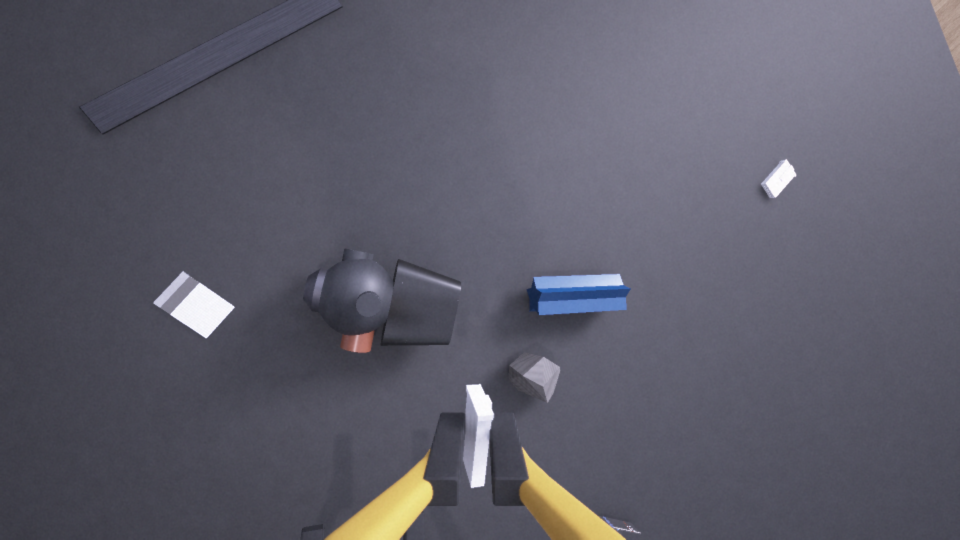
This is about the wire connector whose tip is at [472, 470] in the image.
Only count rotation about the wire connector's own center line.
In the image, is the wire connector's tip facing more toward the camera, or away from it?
away

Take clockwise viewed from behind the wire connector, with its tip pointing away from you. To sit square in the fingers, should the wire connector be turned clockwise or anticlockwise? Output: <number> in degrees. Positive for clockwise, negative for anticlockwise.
+15
